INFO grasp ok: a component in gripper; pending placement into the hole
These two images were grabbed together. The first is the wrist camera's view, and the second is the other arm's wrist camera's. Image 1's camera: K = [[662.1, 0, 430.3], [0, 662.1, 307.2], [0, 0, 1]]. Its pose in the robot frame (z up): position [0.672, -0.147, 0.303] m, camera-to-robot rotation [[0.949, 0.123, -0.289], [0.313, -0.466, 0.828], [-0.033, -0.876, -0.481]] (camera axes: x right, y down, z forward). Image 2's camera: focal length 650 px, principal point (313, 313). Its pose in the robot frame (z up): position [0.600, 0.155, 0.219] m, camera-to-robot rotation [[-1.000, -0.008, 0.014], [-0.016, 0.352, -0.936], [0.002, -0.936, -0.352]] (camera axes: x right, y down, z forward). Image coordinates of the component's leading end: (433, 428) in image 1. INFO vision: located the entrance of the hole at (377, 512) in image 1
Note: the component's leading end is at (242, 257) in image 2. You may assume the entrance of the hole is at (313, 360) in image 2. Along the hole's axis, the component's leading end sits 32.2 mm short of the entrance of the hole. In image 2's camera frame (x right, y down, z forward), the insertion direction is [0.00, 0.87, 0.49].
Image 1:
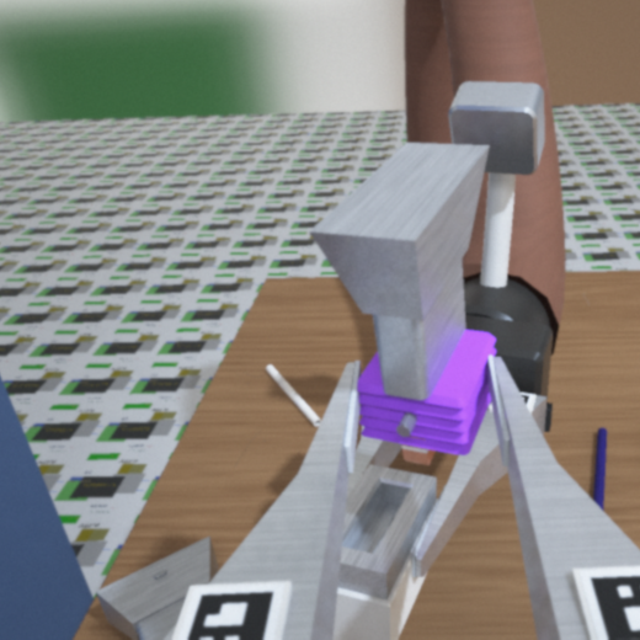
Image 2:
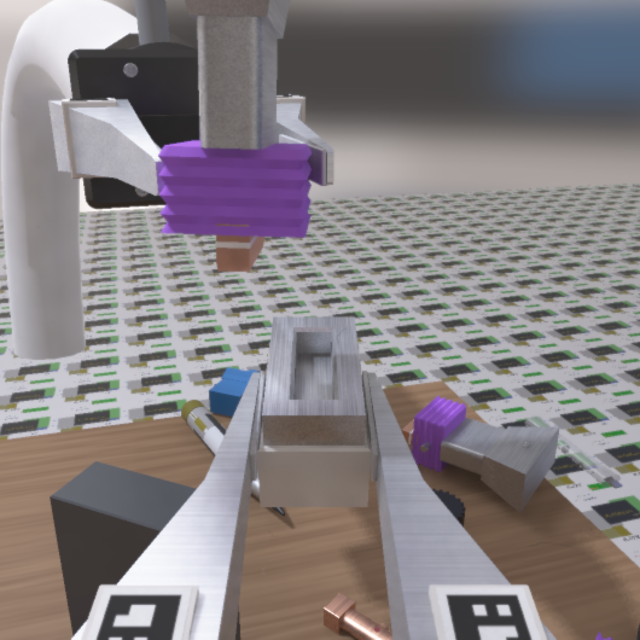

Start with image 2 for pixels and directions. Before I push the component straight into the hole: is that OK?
No. Swing the component's tail end 2 degrees left and 12 degrees to the near side, pivoting on its tip. Twist it 2 degrees counterclockwise, as seen from its tail end. Move the component 17.7 mm right and 2.5 mm to the far side. Then slide it straight in.
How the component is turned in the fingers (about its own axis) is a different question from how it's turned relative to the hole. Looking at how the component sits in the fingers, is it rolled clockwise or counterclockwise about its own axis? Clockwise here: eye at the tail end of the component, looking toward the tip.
Clockwise
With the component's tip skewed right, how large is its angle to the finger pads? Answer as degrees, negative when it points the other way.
-3
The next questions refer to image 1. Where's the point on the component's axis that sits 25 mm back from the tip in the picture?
(427, 362)
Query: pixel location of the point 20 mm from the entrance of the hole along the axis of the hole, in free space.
(376, 459)
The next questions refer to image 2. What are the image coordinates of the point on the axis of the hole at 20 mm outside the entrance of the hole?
(313, 295)
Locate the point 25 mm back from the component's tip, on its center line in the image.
(242, 153)
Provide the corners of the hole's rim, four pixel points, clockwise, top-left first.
(296, 329), (331, 329), (334, 397), (293, 397)
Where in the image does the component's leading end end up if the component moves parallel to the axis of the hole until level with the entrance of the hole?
(248, 367)
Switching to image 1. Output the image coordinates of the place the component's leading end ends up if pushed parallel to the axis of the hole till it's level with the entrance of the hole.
(432, 517)
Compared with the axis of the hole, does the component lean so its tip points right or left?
Right
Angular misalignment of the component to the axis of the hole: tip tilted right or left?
Right
